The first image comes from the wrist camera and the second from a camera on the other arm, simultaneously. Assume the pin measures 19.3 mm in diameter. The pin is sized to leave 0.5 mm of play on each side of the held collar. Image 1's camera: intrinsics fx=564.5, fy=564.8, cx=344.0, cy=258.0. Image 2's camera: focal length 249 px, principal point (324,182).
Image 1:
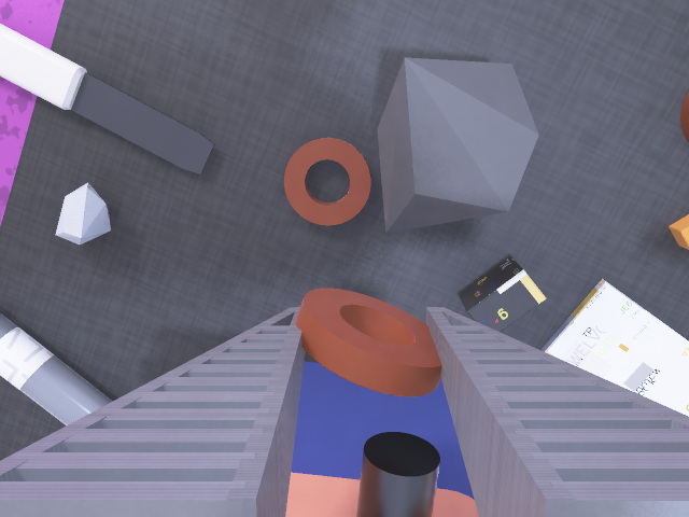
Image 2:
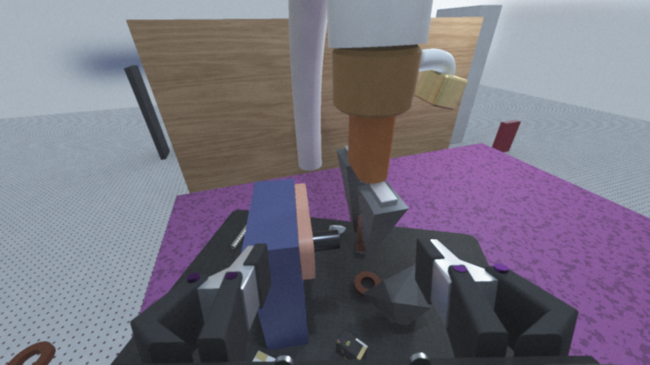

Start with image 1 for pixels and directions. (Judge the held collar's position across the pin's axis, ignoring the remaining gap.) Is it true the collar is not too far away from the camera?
No
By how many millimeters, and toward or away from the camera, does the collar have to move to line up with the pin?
5.5 mm toward the camera.
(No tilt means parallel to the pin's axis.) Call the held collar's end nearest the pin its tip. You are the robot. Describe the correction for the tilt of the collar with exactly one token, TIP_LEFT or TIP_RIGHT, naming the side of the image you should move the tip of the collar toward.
TIP_RIGHT
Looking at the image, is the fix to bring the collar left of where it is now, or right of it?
The fix is to bring it right.
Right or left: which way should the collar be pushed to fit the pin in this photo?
It should be pushed to the right.
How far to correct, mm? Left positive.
-11.8 mm
